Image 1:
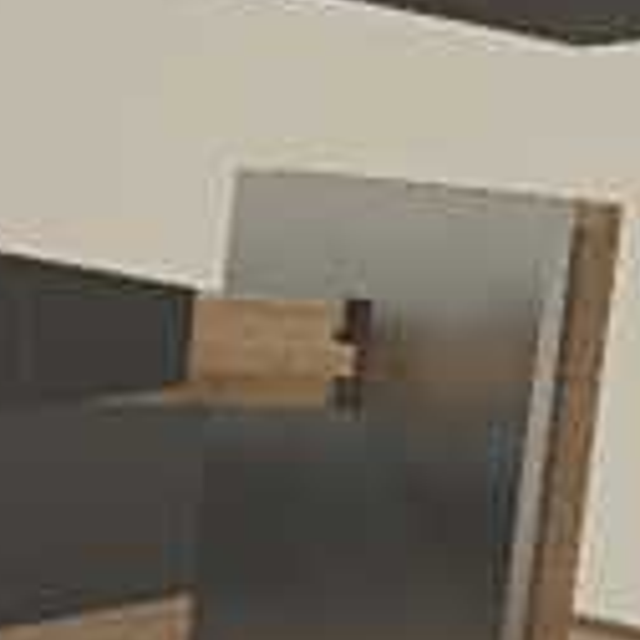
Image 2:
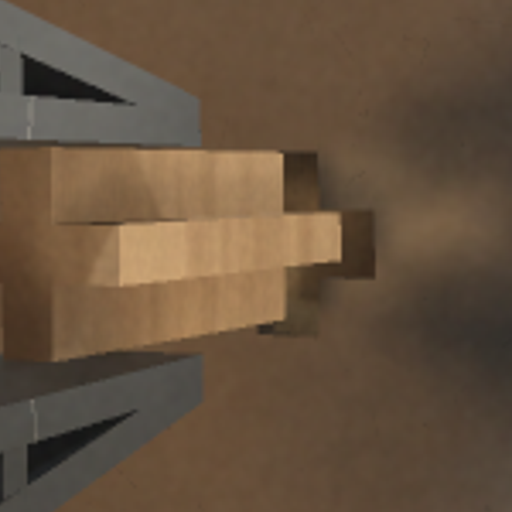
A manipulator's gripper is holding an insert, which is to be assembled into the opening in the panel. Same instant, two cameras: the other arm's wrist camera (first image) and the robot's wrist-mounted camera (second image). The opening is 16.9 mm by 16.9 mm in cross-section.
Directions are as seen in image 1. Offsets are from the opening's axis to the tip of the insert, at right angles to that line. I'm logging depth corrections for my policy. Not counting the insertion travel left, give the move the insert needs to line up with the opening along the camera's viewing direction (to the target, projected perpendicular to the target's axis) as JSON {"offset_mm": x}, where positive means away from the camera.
{"offset_mm": -1}
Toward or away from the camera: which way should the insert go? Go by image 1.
Toward the camera
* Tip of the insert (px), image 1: (321, 353)
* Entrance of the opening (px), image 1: (352, 355)
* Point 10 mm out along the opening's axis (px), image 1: (299, 352)
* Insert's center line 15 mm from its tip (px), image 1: (238, 350)
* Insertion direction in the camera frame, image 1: [0.66, 0.02, 0.75]
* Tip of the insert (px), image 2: (262, 236)
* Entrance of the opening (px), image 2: (287, 244)
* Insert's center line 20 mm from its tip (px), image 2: (158, 244)
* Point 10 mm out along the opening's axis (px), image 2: (241, 248)
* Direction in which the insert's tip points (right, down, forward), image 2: [0.51, -0.02, 0.86]
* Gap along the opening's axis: 0.005 m
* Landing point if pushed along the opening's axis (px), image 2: (286, 234)
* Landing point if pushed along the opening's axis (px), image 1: (348, 354)
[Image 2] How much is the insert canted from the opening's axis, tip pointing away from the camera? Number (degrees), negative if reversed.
0
